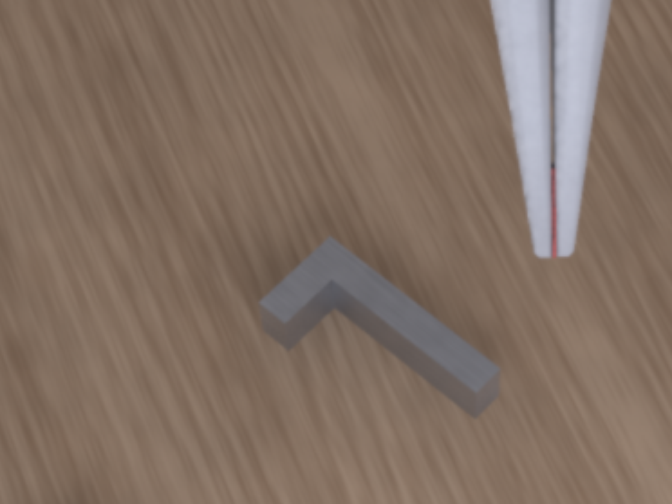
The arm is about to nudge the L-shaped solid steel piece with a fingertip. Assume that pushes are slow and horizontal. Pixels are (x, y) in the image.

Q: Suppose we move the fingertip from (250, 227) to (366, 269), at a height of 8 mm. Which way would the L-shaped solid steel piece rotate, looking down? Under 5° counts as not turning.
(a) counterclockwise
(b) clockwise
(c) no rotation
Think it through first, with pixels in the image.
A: In the image, it goes mostly right.
The center of mass is at (377, 322). Projected to the push's height, it's at (378, 326).
The push's line passes above the center of mass.
Pushing right, above the center of mass, turns it clockwise.
Answer: b
